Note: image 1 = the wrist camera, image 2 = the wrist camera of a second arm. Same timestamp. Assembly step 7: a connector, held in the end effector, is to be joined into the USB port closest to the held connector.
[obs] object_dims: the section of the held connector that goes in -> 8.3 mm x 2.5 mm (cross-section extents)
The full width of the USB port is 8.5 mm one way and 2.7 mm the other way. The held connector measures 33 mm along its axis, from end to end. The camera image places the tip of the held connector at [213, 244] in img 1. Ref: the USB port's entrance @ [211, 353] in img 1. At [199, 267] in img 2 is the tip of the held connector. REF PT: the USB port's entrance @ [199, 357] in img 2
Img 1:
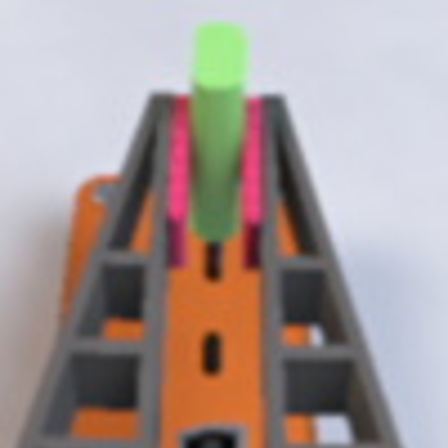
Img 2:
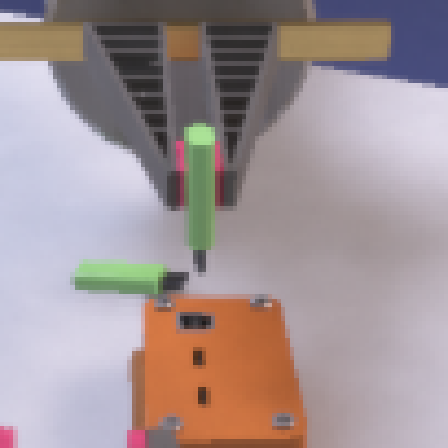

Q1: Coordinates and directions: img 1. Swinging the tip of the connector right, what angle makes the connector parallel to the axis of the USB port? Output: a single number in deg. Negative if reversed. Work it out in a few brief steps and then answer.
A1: Tip at [213, 244]
30 mm back along its center line: [218, 75]
If it were straight, that would be at [217, 75]
The difference has a component of 0.4 px right
At about 8.61 px/mm, that's 0.4 / 8.61 = 0.0 mm
Its tail end leans asin(0.0 / 30) = 0° that way
So: 0
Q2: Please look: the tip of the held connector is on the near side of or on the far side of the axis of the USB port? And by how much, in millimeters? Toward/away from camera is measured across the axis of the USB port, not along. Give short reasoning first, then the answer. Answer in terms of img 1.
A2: Img 1: tip at [213, 244], USB port at [211, 353]
Img 2: tip at [199, 267], USB port at [199, 357]
Let g be the gap along the axis, d the offset away from img 1's camera, and s the offset to the right in img 1
s ≈ 0.0 mm
In img 1 it looks 14.5 mm out along the axis: 0.59 g + 0.81 d = 14.5
In img 2 it looks 21.3 mm out along the axis: 0.86 g - 0.51 d - 0.03 s = 21.3
Solving: g = 24.7 mm, d = -0.1 mm
So: near side, 0.1 mm
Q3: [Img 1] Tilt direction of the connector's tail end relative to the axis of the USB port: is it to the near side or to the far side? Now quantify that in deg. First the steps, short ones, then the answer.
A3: Tip at [213, 244]
30 mm back along its center line: [218, 75]
If it were straight, that would be at [217, 75]
The difference has a component of 0.5 px to the near side
At about 5.68 px/mm, that's 0.5 / 5.68 = 0.1 mm
Its tail end leans asin(0.1 / 30) = 0° that way
So: 0 degrees
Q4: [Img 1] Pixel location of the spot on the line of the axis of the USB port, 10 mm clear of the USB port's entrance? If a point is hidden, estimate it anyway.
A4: [212, 312]
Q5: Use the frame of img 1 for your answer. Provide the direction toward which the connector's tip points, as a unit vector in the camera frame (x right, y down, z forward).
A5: [-0.10, 0.81, 0.58]
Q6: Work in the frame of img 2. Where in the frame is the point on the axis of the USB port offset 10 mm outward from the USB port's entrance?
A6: [199, 321]
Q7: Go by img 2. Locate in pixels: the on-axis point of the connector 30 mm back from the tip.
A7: [200, 148]
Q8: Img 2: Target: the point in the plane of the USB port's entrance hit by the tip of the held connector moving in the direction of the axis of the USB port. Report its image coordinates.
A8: [199, 357]
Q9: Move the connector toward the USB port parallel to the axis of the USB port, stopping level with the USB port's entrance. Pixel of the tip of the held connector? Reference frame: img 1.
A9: [211, 353]
